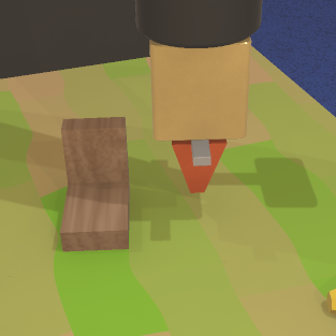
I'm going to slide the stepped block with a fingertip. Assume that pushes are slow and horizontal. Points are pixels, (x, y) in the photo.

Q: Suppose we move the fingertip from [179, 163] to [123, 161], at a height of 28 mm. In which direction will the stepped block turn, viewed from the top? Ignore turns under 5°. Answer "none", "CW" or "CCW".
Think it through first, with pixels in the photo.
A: In the photo, it goes mostly left.
The center of mass is at [97, 186]. Projected to the push's height, it's at [95, 174].
The push's line passes above the center of mass.
Pushing left, above the center of mass, turns it counterclockwise.
Answer: CCW
